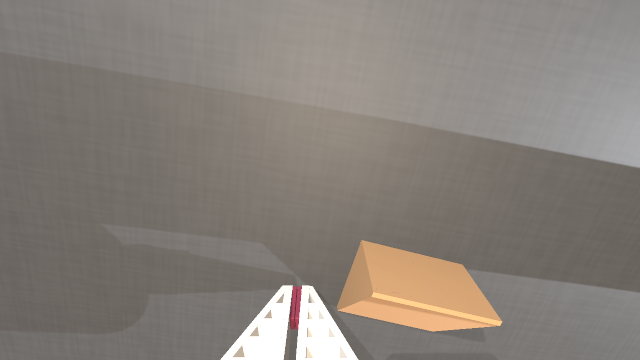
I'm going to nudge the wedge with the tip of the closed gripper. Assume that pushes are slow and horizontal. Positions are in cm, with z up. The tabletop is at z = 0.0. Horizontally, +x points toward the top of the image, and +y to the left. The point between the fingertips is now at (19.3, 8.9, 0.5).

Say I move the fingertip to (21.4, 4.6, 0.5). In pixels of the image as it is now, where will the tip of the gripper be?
(397, 253)

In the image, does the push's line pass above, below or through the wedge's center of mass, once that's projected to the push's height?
Above it

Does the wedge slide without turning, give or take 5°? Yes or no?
No

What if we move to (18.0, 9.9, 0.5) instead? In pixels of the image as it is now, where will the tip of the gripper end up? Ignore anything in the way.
(278, 314)

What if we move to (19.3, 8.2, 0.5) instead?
(313, 291)

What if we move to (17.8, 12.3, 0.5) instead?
(228, 318)
